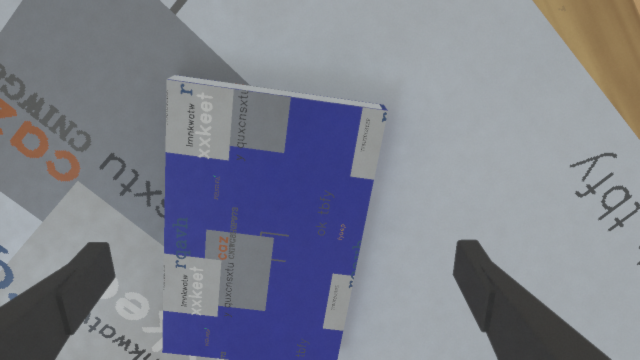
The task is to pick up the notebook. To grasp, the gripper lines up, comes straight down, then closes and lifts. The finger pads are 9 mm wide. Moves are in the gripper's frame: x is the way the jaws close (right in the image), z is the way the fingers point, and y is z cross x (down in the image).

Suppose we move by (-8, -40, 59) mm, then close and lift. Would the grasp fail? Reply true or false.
true
